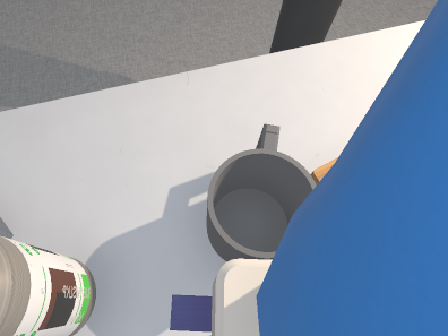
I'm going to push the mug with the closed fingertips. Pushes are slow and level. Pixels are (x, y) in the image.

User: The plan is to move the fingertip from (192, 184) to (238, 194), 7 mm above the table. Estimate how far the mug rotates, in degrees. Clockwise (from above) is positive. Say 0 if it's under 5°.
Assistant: 31
